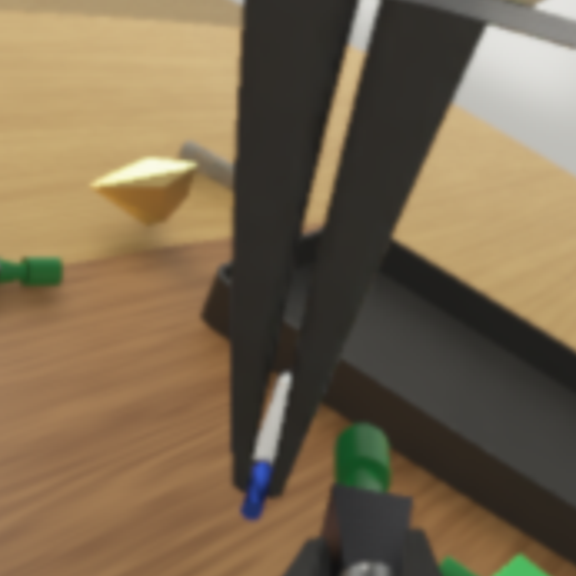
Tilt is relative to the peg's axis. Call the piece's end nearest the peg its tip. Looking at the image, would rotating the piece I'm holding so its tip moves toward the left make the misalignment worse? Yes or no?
Yes

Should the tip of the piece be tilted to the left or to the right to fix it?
The tip should be tilted to the right.

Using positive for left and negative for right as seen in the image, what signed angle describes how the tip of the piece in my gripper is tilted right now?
5°

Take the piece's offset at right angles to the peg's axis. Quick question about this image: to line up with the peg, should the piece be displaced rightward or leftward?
It should be displaced leftward.

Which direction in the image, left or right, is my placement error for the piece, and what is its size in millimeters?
Right, 21.2 mm

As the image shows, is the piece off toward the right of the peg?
Yes

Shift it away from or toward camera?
Away
